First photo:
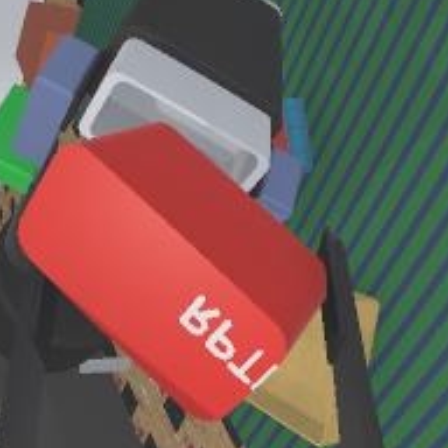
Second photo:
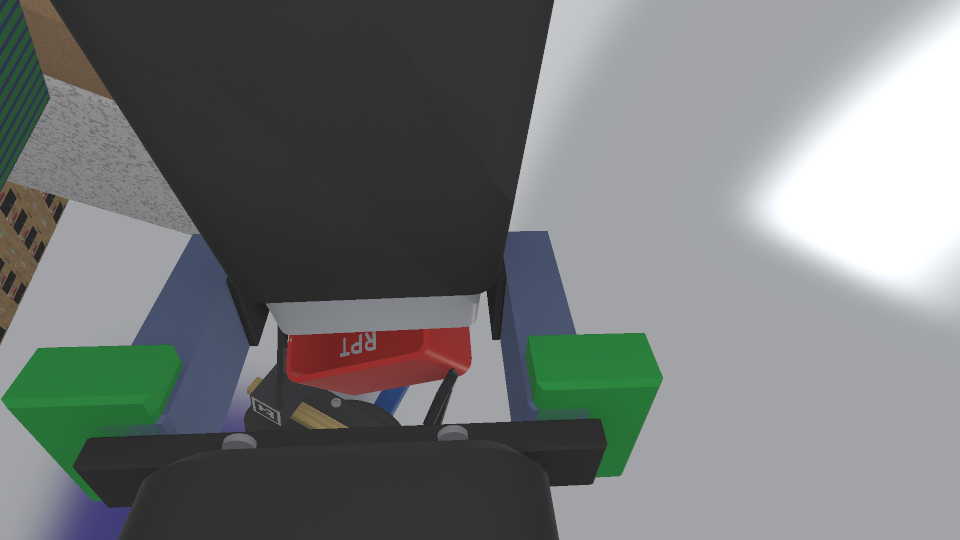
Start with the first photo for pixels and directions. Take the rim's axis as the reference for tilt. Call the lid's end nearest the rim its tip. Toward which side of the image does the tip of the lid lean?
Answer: Right
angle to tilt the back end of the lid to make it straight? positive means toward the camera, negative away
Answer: -18.2°
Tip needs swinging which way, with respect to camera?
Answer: Toward the camera.
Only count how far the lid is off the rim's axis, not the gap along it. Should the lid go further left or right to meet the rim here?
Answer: left
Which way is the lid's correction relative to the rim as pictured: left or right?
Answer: Left
